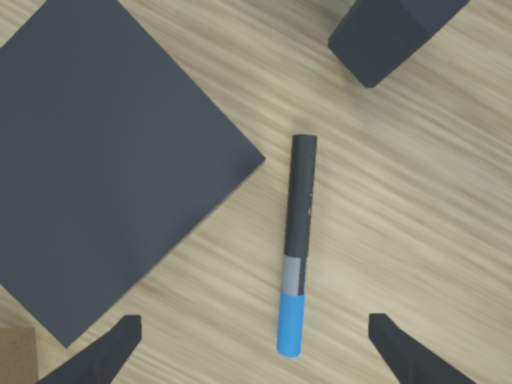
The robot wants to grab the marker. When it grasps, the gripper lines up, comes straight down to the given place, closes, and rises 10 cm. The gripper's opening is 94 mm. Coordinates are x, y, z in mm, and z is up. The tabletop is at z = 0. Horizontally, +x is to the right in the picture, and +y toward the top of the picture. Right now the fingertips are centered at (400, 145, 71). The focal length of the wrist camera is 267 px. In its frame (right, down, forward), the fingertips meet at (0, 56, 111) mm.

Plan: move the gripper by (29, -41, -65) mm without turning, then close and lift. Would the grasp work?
Yes
